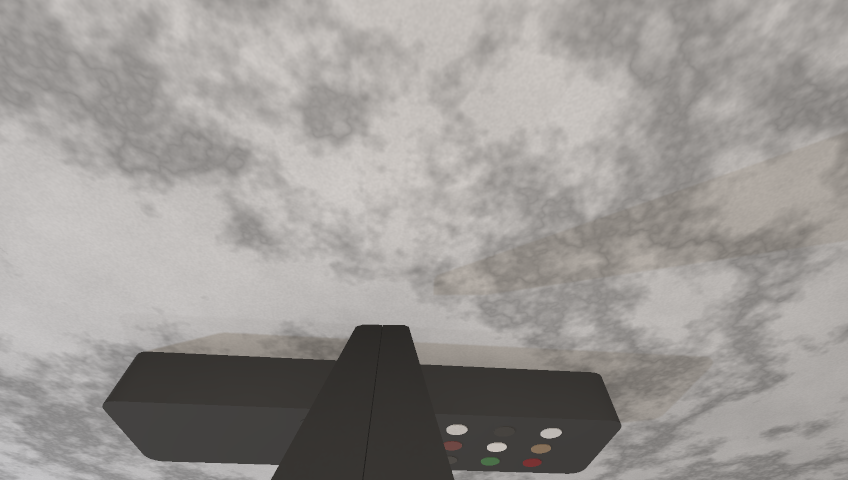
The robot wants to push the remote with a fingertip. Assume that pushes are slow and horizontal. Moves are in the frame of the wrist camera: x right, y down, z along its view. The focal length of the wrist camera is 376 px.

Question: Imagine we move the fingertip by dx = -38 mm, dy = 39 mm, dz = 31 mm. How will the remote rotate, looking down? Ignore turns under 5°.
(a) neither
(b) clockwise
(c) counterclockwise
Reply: c

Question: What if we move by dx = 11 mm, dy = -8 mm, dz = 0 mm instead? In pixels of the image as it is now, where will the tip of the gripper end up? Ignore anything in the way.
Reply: (423, 302)
